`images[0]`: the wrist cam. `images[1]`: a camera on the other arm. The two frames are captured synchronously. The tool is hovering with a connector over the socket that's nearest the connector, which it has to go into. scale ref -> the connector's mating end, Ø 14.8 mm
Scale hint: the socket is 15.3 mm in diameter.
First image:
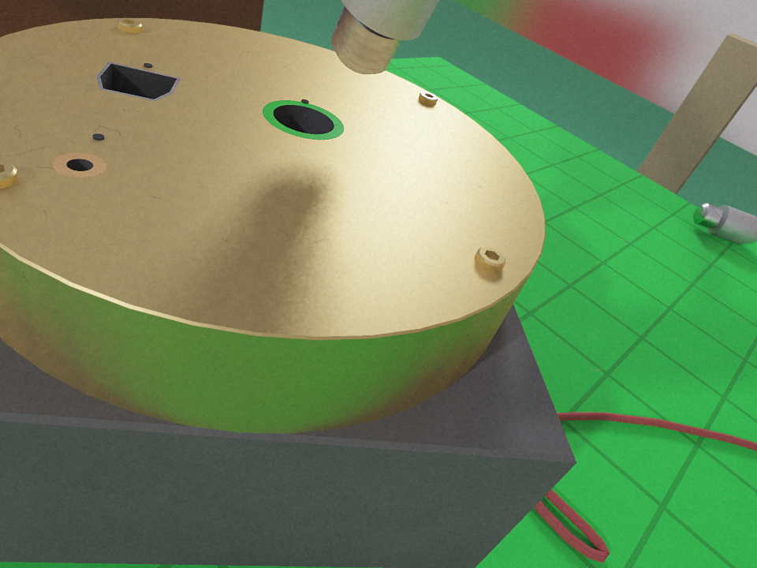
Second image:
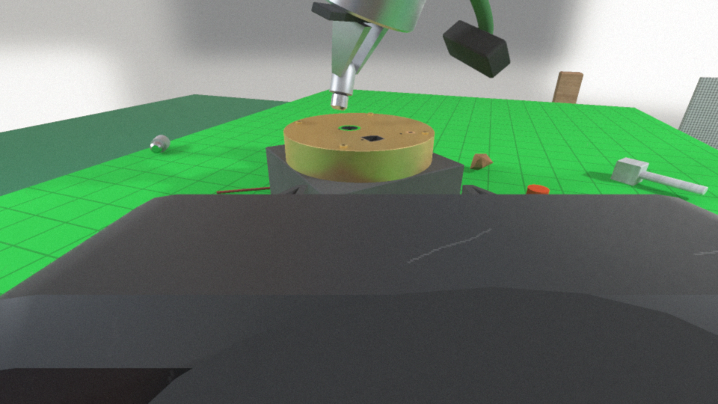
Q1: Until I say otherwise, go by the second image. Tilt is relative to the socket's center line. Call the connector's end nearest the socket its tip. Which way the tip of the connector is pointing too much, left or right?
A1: It points too much to the left.

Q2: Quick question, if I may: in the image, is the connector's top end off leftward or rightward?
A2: It is off 9° rightward.

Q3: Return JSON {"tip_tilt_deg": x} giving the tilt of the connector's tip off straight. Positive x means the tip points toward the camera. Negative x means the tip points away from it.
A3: {"tip_tilt_deg": 16}

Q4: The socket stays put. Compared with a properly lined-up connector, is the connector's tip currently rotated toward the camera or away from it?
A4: The tip is rotated 16° toward the camera.

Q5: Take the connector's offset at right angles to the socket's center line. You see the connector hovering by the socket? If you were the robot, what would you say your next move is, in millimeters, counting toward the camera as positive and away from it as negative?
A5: +6.0 mm

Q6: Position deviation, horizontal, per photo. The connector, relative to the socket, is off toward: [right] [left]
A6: Left
